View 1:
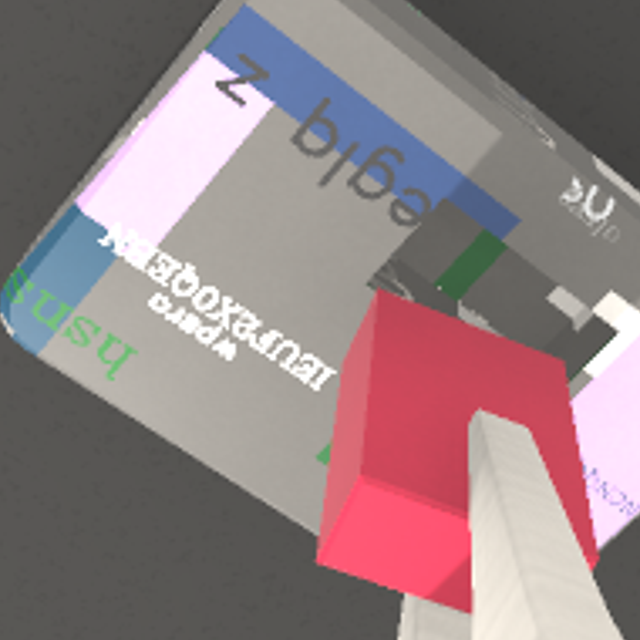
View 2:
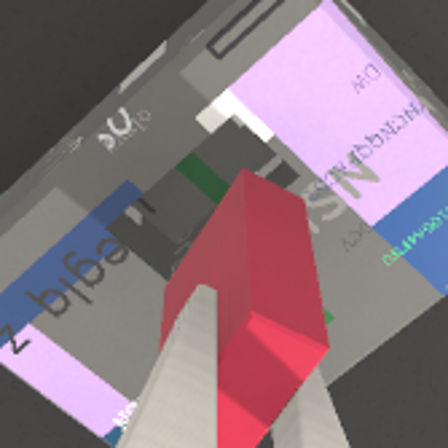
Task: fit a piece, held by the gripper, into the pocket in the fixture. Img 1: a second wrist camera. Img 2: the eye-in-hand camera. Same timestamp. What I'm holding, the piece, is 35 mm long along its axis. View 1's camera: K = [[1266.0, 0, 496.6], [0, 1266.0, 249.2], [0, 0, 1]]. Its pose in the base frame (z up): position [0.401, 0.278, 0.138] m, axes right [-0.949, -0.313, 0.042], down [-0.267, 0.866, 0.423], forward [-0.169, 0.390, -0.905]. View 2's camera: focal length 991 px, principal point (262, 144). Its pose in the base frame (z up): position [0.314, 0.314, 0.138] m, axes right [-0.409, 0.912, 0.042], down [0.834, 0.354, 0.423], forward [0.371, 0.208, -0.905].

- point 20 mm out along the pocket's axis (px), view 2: (199, 279)
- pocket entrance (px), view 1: (494, 308)
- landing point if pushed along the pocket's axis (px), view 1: (453, 347)
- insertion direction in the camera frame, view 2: [-0.04, -0.42, 0.91]
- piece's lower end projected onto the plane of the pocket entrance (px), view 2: (232, 233)
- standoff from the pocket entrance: 3 mm
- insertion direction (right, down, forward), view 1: [-0.04, -0.42, 0.91]
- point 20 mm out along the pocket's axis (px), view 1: (502, 404)
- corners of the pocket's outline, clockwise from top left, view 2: (104, 228), (234, 113), (300, 176), (171, 284)

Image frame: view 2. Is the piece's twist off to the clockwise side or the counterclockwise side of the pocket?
counterclockwise
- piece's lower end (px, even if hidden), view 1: (453, 359)

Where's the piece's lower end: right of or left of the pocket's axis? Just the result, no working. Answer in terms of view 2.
right

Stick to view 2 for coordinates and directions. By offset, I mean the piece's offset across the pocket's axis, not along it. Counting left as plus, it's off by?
-4 mm
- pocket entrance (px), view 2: (201, 202)
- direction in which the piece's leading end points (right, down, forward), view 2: [-0.04, -0.42, 0.91]
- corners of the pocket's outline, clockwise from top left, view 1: (444, 196), (619, 332), (540, 410), (365, 283)
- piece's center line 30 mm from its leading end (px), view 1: (457, 528)

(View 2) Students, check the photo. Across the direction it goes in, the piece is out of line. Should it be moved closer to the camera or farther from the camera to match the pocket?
Closer

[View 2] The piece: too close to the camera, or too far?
Too far
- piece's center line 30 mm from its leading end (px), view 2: (237, 376)
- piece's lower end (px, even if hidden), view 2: (233, 242)
